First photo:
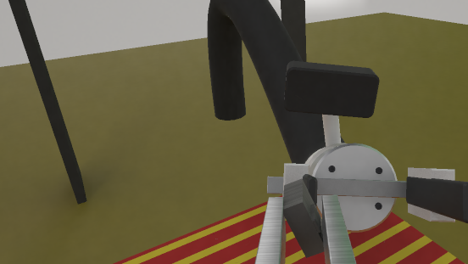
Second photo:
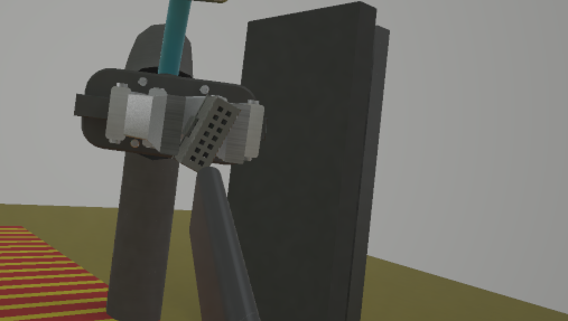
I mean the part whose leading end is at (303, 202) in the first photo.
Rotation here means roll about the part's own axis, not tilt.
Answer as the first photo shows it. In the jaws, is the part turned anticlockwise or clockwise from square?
anticlockwise

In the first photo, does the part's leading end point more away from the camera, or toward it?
away
